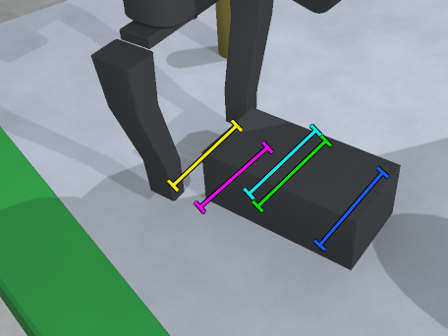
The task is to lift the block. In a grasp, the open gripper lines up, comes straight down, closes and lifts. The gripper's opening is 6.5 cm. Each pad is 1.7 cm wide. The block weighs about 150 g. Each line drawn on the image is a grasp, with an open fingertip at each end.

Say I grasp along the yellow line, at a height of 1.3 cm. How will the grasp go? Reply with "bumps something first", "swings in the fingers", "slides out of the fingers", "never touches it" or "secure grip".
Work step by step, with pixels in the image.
Open fingertips: (173, 185) and (236, 125)
Way in: clear.
Between the pads: nothing. They close 0.5 cm to the side of it.
Answer: never touches it
